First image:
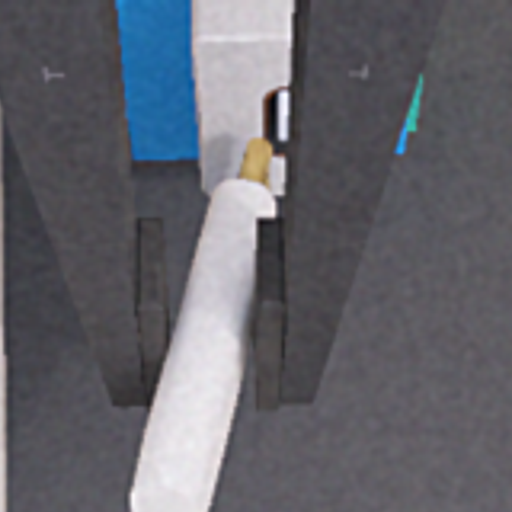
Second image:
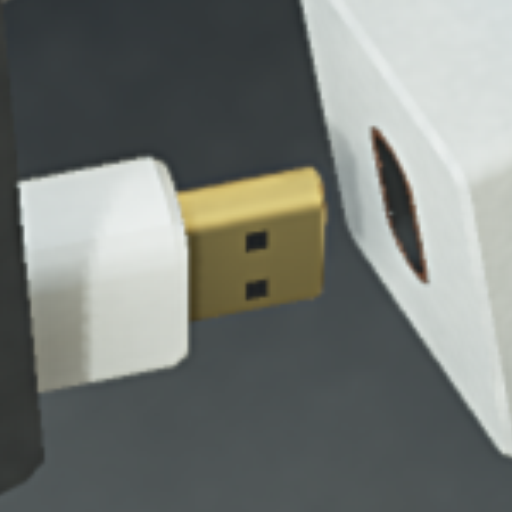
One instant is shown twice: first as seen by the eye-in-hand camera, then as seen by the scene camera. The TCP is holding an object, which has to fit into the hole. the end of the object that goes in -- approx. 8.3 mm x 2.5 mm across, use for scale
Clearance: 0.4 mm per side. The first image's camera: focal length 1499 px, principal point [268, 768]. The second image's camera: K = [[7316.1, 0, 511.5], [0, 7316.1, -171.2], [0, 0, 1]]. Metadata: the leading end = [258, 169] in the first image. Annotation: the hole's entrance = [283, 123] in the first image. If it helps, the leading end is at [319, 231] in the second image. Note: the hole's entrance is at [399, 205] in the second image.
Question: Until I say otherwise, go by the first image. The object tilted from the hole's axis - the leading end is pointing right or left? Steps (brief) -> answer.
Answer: Leading end at [258, 169]
30 mm back along its center line: [193, 412]
If it were straight, that would be at [267, 443]
The difference has a component of 71.2 px left
At about 10.9 px/mm, that's 71.2 / 10.9 = 6.5 mm
Its rear end leans asin(6.5 / 30) = 13° that way, so its leading end points right
Final answer: Right
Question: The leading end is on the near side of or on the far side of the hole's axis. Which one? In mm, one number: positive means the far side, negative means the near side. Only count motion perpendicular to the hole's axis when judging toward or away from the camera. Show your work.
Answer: The first image: leading end at [258, 169], hole at [283, 123]
The second image: leading end at [319, 231], hole at [399, 205]
Let g be the gap along the axis, d the offset away from the first image's camera, and s the offset to the right in the first image
s ≈ -2.6 mm
In the first image it looks 4.0 mm out along the axis: 0.77 g + 0.63 d + 0.01 s = 4.0
In the second image it looks 3.9 mm out along the axis: 0.98 g + 0.16 d - 0.12 s = 3.9
Solving: g = 3.3 mm, d = 2.4 mm
Final answer: 2.4
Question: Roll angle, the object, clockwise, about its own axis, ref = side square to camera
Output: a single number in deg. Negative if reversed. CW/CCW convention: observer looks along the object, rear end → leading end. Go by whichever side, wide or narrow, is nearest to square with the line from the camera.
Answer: -10
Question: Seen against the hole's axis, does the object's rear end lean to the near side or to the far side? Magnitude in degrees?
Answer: Near side, 9°
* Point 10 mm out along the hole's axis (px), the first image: [287, 211]
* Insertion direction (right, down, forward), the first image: [-0.03, -0.96, 0.28]
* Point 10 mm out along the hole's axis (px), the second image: [209, 300]
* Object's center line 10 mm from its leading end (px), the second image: [110, 272]
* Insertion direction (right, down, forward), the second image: [0.87, -0.43, 0.24]
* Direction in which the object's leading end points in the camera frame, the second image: [0.96, -0.18, 0.21]
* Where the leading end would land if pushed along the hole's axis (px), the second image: [380, 200]
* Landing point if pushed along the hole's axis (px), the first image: [257, 141]
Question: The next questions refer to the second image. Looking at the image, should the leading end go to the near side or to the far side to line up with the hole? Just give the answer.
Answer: Near side
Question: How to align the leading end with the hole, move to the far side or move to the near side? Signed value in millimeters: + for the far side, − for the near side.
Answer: -3.5
